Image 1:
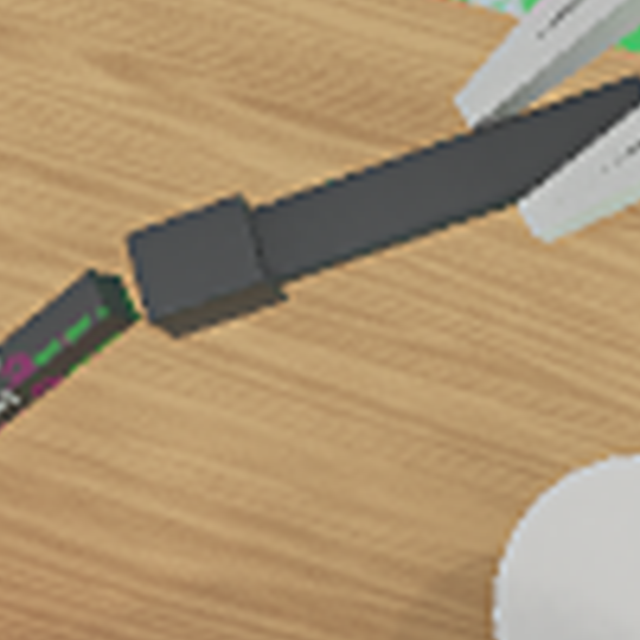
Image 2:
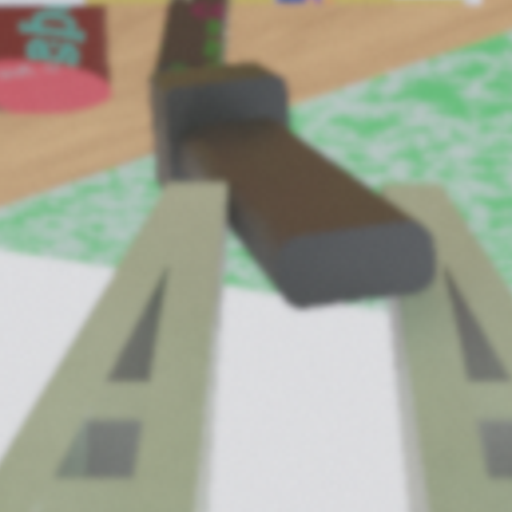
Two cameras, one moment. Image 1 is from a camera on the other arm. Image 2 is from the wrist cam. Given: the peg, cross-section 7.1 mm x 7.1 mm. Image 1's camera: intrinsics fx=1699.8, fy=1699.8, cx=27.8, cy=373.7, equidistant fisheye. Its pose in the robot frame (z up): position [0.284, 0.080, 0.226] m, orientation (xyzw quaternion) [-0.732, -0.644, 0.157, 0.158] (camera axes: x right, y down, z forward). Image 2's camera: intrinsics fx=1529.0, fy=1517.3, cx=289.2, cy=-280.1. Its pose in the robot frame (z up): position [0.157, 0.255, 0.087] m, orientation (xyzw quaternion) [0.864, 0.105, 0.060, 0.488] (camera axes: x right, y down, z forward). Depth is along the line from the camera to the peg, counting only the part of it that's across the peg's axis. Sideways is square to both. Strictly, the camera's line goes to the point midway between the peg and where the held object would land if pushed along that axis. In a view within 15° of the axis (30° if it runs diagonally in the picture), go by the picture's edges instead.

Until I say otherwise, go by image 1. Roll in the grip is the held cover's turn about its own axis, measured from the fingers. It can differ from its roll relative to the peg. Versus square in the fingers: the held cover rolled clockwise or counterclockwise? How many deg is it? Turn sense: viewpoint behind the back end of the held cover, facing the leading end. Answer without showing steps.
counterclockwise, 5 deg

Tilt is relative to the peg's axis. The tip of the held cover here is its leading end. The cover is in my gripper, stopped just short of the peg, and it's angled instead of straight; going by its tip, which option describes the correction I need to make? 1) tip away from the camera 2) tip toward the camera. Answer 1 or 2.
1

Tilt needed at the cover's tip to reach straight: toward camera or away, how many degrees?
Away, 11°

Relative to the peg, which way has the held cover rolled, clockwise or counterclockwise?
counterclockwise

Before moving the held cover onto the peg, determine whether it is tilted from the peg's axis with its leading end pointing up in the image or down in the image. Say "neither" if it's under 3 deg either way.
up

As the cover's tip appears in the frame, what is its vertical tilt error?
Tip tilted up

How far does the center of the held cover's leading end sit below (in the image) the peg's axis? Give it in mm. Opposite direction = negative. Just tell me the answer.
2

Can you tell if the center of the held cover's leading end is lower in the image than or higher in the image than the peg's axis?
lower

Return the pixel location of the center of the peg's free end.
[114, 294]

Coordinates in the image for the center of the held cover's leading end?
[149, 288]

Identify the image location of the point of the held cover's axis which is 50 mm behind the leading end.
[536, 153]

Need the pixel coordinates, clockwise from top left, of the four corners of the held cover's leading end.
[121, 232], [152, 255], [175, 341], [145, 322]

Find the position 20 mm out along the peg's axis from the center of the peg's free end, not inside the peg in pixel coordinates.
[230, 202]

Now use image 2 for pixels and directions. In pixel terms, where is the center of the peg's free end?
[186, 96]

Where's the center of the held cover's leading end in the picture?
[208, 123]

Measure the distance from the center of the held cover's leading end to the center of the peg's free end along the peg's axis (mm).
5 mm

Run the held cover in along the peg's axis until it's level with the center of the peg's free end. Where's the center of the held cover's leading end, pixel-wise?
[210, 101]

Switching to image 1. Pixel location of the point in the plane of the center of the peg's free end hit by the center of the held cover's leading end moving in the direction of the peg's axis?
[119, 311]
